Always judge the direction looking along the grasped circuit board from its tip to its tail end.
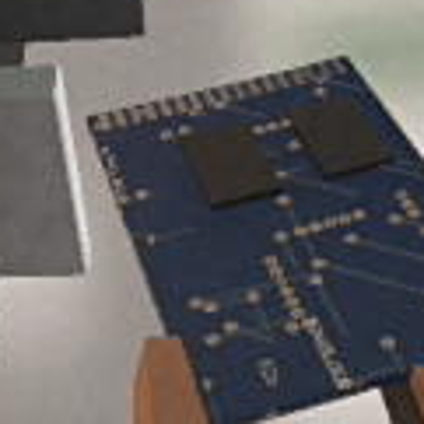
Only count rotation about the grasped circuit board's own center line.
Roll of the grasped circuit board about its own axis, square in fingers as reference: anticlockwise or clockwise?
Clockwise
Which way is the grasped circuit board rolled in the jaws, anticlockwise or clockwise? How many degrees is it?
Clockwise, 12°
